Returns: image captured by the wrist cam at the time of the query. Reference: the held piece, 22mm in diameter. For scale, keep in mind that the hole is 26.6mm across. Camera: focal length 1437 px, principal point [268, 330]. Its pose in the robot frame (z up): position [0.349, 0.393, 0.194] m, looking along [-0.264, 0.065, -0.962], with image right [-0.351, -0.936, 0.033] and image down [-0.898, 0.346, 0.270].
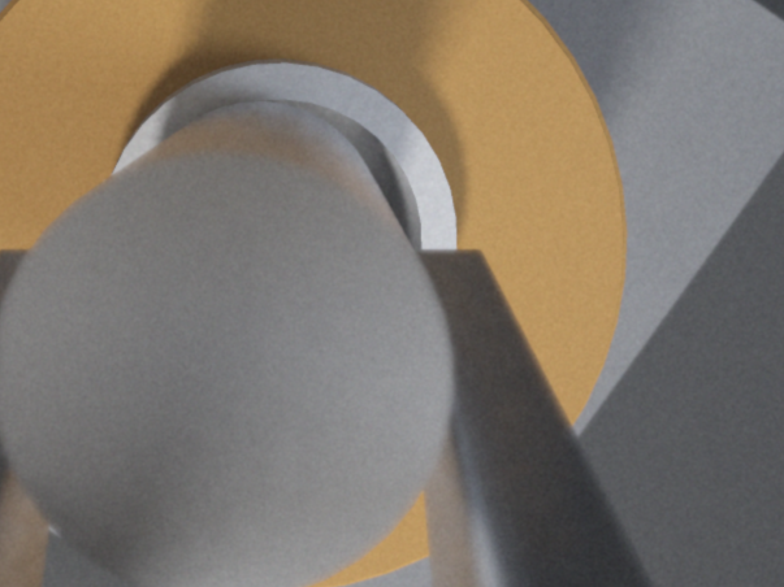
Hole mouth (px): [278, 244]
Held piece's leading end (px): [259, 224]
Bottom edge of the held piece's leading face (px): [259, 342]
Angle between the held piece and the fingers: 28 degrees
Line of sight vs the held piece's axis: 7 degrees
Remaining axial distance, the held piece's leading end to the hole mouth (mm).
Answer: Unclear when looking along the axis: roughly 0 to 11 mm. A look from the side would help.
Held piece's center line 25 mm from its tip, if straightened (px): [268, 291]
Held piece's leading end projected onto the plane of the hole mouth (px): [258, 219]
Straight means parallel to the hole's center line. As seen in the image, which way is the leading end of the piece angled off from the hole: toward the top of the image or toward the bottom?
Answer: bottom
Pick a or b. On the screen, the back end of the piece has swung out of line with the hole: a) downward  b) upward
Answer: b
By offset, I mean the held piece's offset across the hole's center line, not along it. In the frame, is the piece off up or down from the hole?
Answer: up
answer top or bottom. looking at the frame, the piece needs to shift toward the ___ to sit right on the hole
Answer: bottom
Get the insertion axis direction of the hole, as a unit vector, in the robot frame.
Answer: [0.00, 0.00, -1.00]
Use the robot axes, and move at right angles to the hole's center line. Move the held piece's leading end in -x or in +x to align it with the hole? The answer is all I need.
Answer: -x
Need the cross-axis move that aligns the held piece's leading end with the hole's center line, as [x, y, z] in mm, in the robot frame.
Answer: [-2.8, -0.9, 0.0]
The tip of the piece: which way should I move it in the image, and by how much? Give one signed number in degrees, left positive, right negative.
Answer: 3°
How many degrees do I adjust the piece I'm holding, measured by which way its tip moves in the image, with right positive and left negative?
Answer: -3°
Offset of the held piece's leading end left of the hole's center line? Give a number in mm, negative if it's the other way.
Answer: 2
